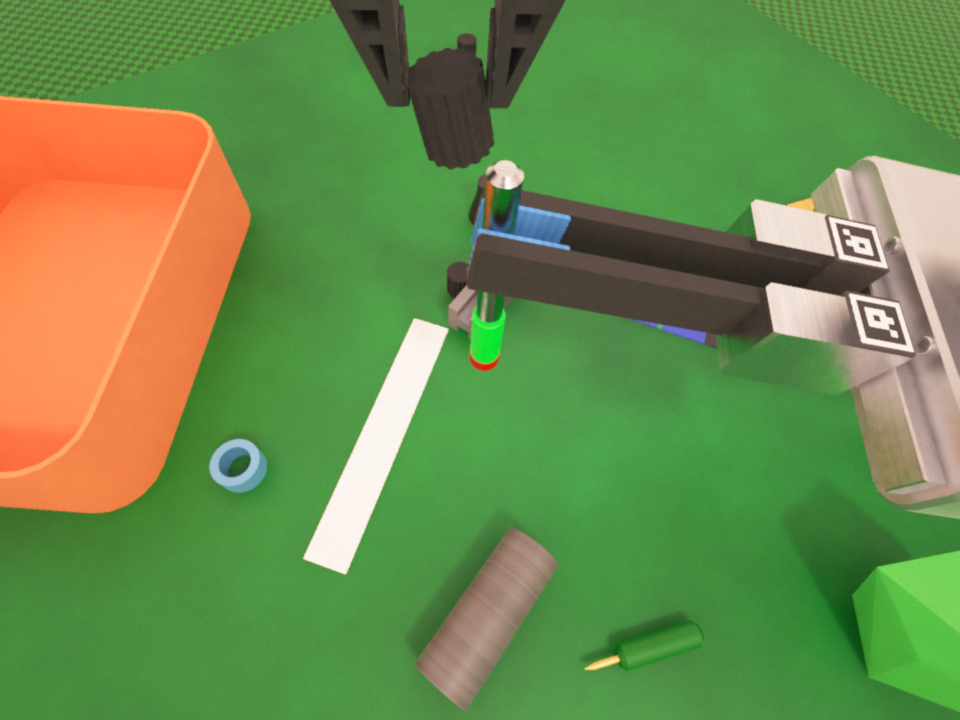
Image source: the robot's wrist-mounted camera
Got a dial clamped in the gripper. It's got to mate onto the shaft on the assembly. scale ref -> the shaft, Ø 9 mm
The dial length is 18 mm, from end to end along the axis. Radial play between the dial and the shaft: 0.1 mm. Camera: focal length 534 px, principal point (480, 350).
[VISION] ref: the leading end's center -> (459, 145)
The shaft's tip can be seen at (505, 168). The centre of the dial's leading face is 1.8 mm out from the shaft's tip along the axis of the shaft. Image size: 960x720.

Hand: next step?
Swing the dial's back end 11° right and 2° to the near side, pivoting on its leading end. Move the dial 11 mm right and 5 mm to the near side. Then guide it straight on.

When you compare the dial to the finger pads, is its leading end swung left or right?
Right

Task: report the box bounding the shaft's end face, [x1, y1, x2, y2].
[494, 160, 516, 177]

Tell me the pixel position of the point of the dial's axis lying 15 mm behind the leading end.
(447, 86)

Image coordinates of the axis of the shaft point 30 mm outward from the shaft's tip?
(519, 45)

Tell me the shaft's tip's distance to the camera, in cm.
13.3 cm

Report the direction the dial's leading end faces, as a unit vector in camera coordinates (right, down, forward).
[0.15, 0.50, 0.85]

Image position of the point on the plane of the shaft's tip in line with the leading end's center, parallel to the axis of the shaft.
(459, 151)

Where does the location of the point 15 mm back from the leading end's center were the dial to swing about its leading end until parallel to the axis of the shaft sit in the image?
(460, 88)

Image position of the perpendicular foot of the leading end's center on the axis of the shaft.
(506, 162)

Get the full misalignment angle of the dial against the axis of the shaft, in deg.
11°
